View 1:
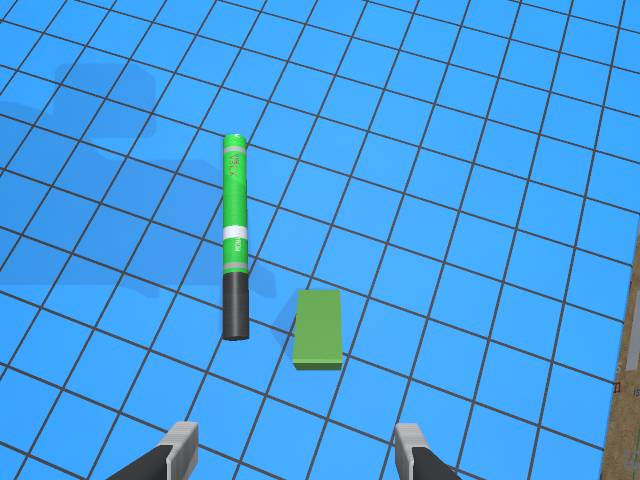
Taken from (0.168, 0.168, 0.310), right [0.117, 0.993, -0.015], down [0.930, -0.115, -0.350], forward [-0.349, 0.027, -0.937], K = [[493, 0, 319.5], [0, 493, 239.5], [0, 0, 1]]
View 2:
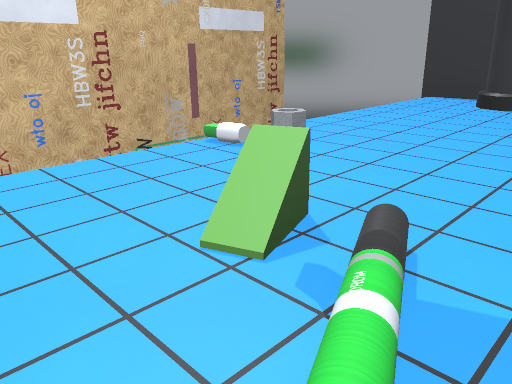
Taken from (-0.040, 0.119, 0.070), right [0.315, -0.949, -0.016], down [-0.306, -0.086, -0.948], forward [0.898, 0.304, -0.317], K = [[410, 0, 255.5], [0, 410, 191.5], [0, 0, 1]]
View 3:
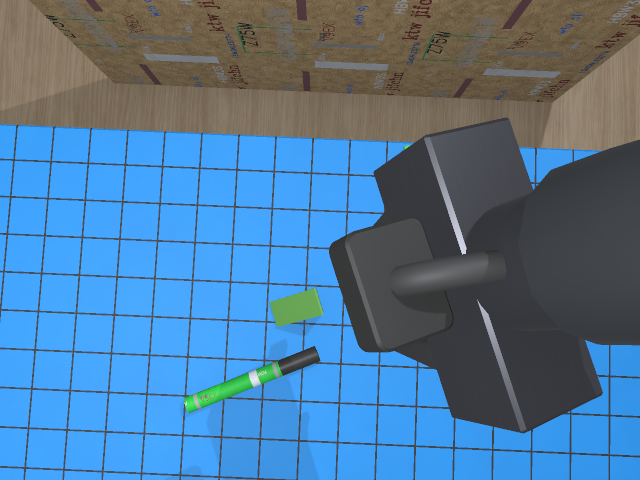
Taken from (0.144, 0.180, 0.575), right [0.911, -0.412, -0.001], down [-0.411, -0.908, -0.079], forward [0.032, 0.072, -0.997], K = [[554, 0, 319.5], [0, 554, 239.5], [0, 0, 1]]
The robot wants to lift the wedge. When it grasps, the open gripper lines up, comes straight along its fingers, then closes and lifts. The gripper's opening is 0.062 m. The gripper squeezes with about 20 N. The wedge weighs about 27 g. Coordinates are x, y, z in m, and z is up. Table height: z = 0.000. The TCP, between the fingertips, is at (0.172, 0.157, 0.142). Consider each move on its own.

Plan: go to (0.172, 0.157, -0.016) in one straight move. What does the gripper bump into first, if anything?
The table

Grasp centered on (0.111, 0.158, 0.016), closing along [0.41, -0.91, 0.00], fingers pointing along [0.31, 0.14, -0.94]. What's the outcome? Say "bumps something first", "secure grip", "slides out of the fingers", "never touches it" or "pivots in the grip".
slides out of the fingers

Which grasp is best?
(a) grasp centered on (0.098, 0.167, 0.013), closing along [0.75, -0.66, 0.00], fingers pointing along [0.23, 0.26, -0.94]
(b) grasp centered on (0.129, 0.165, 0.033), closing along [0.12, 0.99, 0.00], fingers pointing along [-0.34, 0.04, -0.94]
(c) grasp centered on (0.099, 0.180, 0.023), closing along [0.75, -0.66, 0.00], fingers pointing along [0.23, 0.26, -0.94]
(b)
